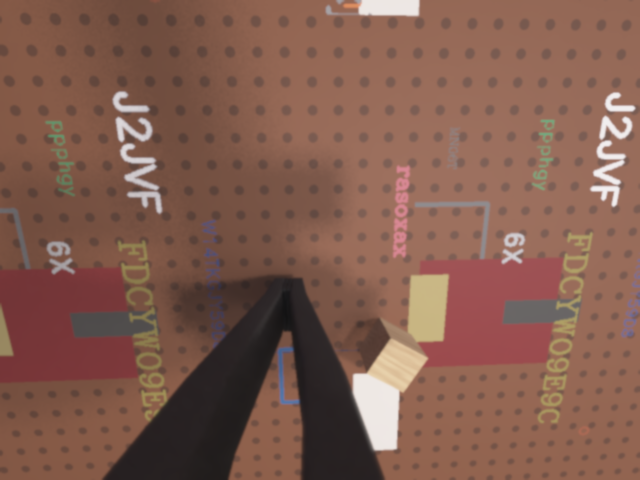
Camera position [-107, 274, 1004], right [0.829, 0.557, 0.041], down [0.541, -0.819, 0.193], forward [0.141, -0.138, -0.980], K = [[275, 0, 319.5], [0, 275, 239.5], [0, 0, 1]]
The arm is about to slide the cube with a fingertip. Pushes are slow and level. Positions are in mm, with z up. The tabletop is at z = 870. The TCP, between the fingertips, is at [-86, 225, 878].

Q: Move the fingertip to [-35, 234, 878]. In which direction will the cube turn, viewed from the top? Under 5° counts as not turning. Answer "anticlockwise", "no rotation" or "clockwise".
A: clockwise

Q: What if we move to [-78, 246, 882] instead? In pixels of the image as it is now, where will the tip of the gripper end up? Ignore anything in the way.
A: [327, 272]
